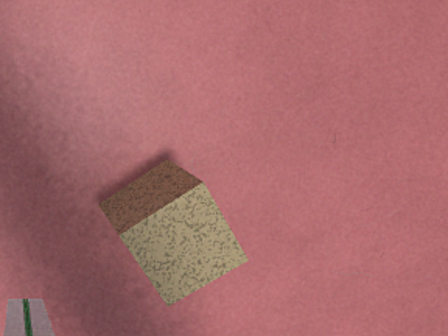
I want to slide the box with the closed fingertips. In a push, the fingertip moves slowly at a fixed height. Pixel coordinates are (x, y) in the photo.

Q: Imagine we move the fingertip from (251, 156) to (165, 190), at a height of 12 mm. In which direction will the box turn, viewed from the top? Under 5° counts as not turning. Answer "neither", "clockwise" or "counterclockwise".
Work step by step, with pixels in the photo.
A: In the photo, it goes mostly left.
The center of mass is at (167, 230). Projected to the push's height, it's at (159, 221).
The push's line passes above the center of mass.
Pushing left, above the center of mass, turns it counterclockwise.
Answer: counterclockwise
